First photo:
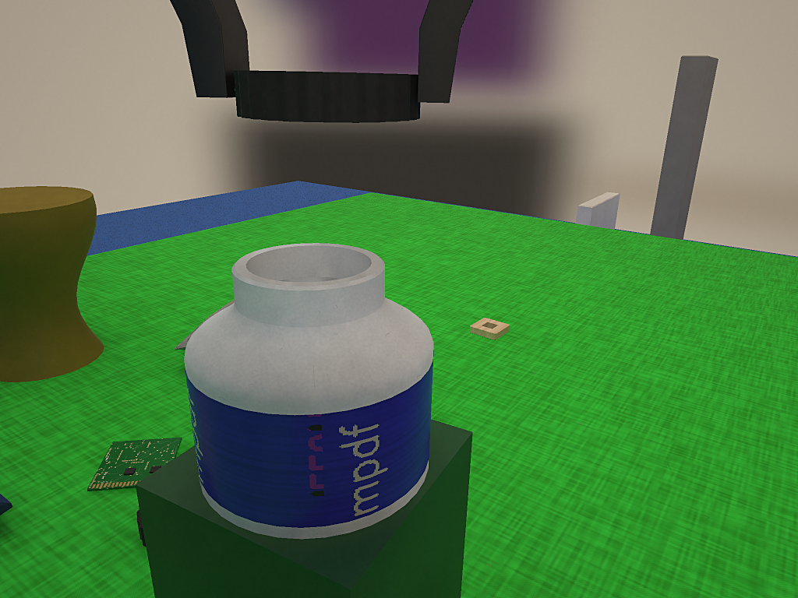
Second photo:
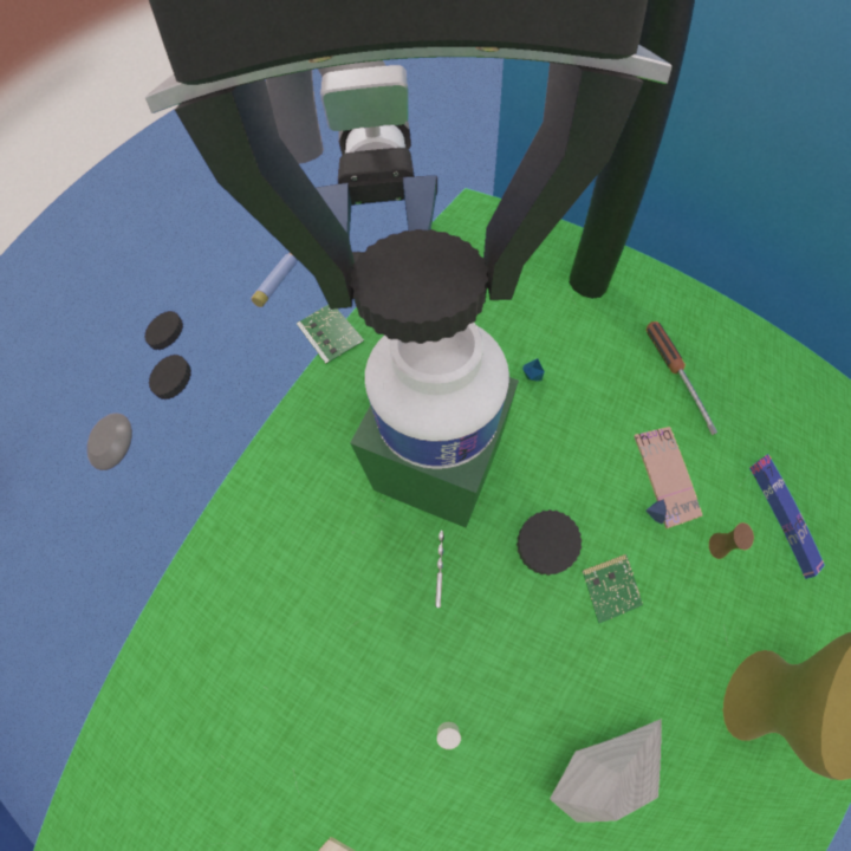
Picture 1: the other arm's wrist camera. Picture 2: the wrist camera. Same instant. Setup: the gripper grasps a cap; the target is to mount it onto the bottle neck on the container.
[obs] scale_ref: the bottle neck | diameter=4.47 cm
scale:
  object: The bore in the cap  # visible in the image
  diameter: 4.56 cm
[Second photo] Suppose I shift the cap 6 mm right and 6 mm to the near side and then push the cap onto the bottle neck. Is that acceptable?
No. That move goes the wrong way. Move the cap 6 mm right and 6 mm to the far side. Then push it straight on.
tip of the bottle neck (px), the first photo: [309, 262]
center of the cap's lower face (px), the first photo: [330, 116]
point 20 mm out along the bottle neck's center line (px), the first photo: [307, 194]
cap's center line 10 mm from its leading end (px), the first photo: [329, 78]
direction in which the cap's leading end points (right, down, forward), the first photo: [-0.02, 0.94, 0.35]
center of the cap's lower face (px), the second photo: [420, 291]
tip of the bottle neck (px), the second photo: [436, 342]
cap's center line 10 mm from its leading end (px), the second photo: [418, 273]
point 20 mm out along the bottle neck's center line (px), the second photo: [435, 314]
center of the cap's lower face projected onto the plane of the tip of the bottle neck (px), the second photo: [424, 353]
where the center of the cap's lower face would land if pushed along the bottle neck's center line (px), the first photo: [333, 256]
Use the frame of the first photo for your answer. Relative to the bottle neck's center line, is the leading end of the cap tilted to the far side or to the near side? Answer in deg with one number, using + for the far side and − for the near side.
0
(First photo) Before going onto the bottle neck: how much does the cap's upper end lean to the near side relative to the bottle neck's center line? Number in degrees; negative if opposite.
0
